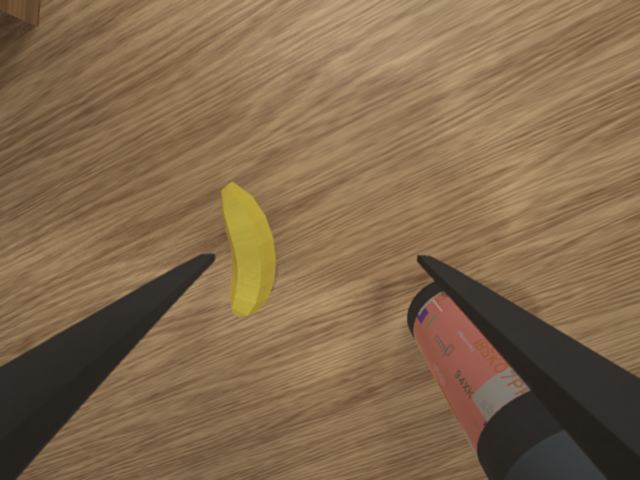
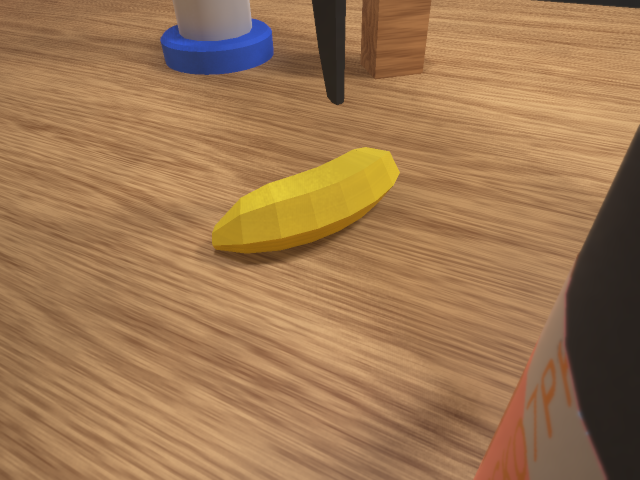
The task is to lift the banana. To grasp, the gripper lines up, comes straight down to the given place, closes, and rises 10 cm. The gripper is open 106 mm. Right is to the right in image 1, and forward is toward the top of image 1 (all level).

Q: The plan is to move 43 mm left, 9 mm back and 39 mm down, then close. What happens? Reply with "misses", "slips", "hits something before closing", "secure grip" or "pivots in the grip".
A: secure grip

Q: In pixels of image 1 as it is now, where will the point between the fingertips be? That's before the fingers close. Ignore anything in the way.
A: [254, 248]

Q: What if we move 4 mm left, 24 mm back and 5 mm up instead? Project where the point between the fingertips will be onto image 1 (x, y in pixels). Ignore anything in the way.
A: [308, 301]

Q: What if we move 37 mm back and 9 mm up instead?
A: [316, 326]

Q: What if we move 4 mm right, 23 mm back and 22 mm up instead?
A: [324, 320]

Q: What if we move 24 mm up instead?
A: [316, 277]

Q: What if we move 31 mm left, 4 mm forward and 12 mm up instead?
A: [250, 258]

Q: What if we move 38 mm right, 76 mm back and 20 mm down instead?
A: [371, 348]

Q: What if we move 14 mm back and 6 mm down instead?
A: [316, 275]

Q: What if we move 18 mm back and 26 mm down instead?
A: [316, 268]
